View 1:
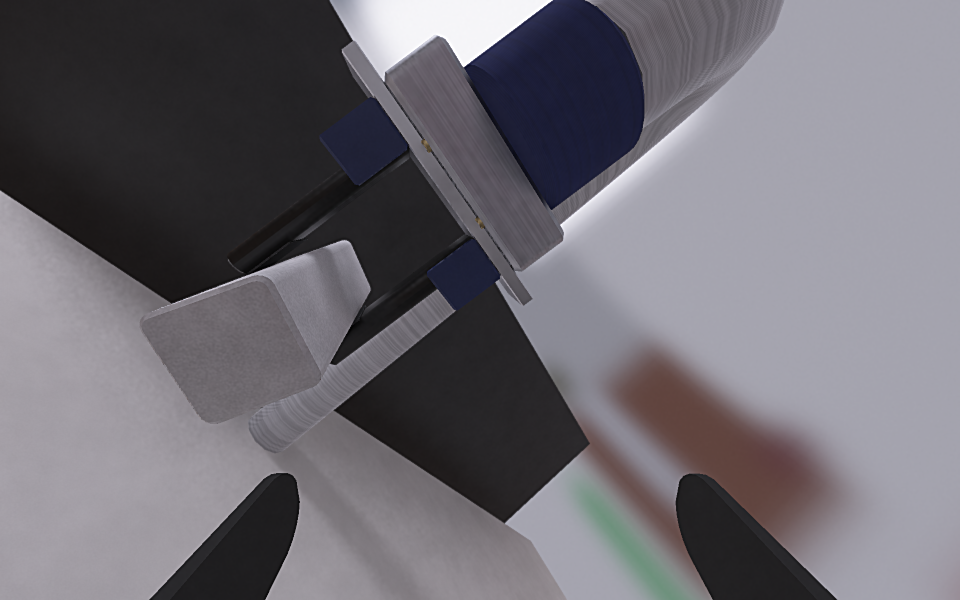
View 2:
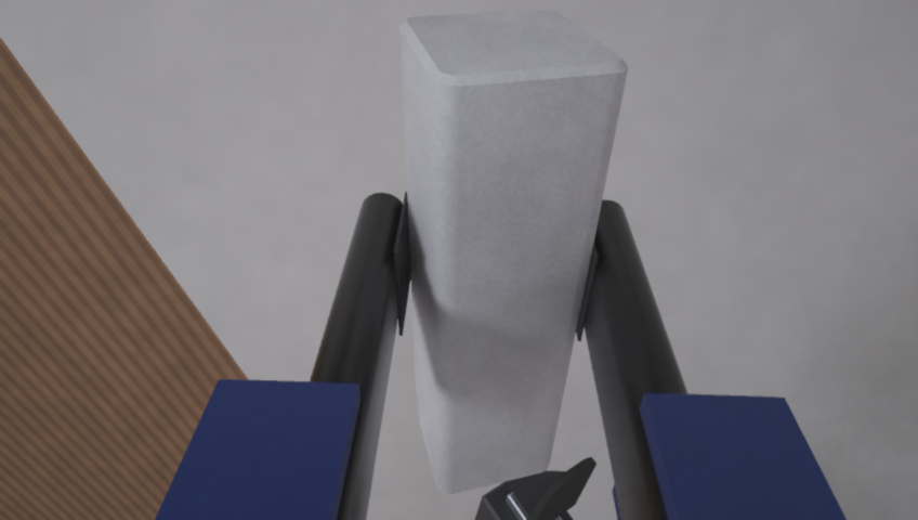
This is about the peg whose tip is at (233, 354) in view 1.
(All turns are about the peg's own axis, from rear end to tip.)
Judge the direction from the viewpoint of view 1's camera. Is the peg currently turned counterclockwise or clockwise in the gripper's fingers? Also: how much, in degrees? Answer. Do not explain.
clockwise, 16.8°

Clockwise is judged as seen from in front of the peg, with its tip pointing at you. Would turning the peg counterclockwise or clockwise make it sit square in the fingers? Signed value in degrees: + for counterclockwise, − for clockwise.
16.8

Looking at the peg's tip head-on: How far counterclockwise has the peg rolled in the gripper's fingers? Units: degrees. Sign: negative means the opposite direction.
-16.8

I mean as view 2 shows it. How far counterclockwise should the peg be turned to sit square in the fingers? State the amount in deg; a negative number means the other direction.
-16.8

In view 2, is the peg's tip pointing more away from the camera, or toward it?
away
